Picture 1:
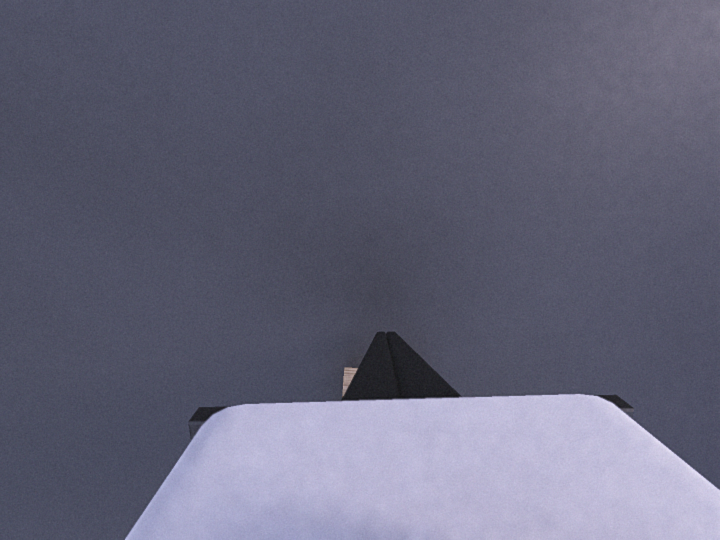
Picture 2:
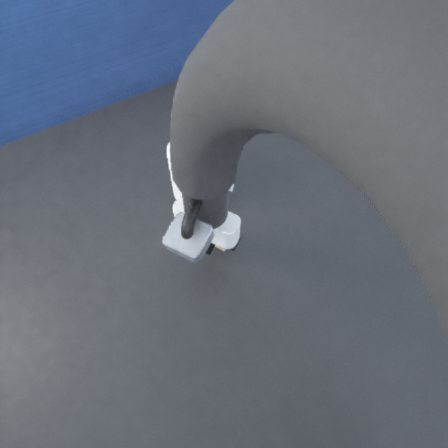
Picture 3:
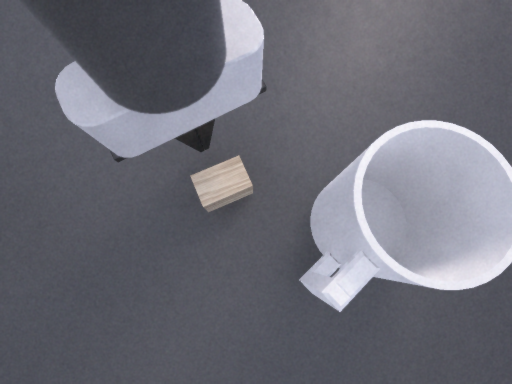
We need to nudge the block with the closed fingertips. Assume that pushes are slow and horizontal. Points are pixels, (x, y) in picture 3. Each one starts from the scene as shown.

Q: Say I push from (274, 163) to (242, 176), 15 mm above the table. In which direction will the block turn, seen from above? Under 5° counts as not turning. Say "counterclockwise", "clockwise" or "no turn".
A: no turn

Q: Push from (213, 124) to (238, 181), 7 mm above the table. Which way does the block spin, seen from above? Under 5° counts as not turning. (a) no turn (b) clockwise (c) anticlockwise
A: b

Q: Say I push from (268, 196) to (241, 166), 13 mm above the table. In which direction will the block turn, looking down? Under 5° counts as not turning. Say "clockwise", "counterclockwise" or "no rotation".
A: counterclockwise

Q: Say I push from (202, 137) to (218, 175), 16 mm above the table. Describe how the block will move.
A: It slides along with almost no turn.

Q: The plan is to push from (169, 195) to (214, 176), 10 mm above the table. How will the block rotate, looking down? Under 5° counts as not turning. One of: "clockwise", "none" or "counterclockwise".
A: clockwise

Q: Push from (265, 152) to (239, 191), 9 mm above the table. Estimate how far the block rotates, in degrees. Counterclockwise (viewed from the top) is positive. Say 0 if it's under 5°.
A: -22

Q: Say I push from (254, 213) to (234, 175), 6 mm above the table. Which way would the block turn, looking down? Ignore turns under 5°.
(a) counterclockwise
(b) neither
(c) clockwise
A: a

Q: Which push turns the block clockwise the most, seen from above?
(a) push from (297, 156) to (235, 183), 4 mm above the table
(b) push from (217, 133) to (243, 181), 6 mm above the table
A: (b)

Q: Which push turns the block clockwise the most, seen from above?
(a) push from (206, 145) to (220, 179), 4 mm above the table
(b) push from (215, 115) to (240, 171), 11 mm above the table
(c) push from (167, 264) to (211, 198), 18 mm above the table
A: (b)

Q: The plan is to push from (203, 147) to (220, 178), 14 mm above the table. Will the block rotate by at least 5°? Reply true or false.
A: false

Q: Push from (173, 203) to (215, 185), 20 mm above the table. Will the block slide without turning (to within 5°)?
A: Yes.

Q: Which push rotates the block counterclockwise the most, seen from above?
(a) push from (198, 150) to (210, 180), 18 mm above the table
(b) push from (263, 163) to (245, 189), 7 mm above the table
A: (a)
